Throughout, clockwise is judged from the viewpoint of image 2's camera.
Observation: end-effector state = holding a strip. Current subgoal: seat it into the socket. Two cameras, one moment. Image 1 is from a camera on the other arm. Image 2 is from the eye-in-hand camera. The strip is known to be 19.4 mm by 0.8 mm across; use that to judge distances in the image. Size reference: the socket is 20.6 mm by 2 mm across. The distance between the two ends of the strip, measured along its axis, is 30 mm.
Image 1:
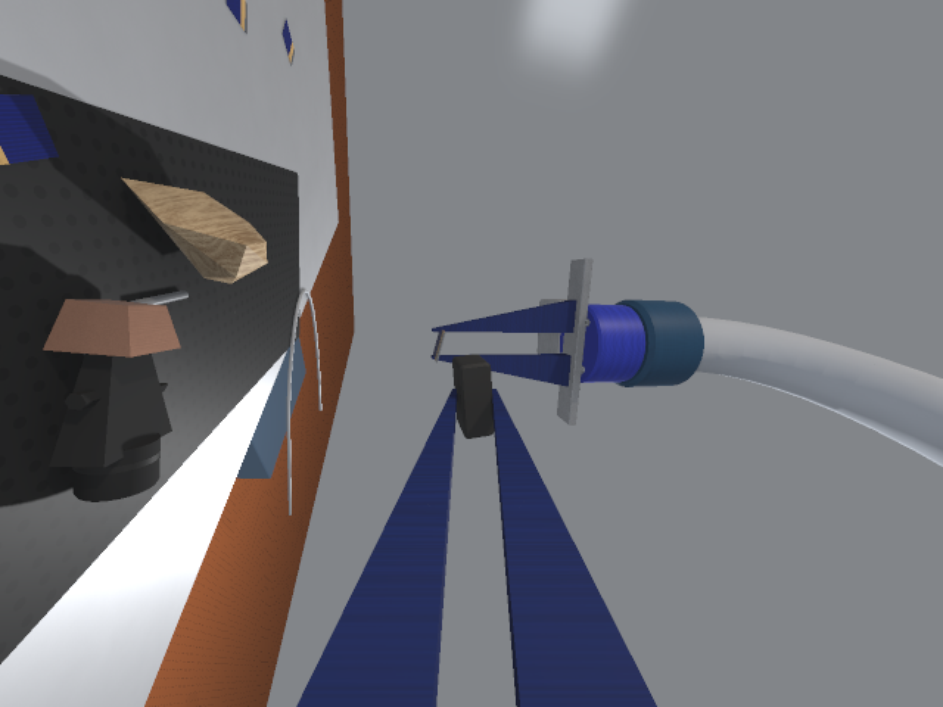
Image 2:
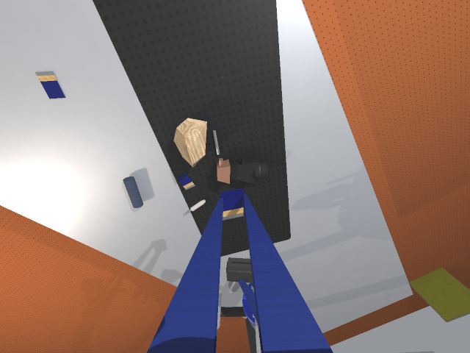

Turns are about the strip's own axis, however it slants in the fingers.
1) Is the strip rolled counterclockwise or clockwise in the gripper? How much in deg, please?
counterclockwise, 14 degrees
